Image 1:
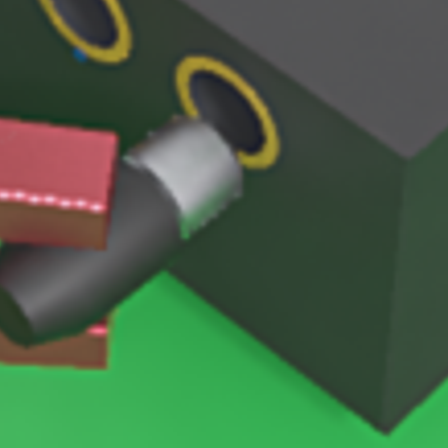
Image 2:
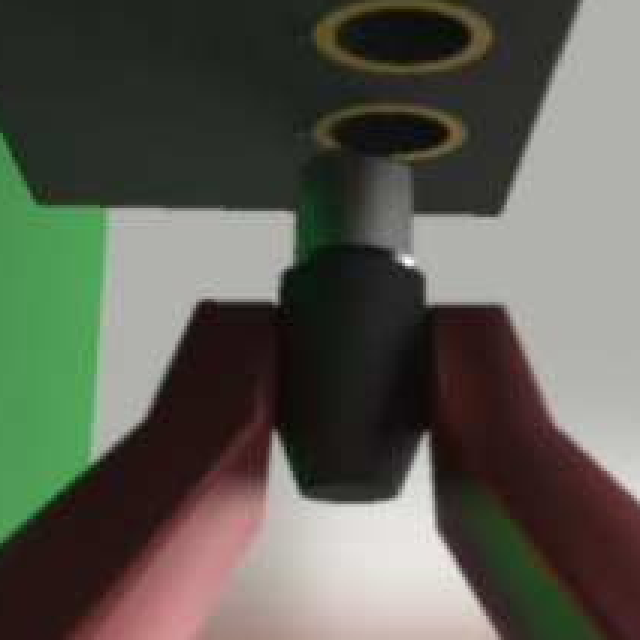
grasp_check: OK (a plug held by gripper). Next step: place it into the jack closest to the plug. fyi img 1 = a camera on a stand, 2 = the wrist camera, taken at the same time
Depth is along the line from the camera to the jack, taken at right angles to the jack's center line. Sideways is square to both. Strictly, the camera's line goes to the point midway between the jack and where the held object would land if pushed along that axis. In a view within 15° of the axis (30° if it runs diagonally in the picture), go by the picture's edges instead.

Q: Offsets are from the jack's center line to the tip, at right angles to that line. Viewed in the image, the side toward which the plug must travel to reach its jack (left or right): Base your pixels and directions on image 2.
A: Right

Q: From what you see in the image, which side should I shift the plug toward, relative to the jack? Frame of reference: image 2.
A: The right

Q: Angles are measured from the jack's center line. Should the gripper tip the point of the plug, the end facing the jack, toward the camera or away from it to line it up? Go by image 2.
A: Toward the camera

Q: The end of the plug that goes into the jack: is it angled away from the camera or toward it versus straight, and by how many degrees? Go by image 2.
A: Away from the camera, 2°
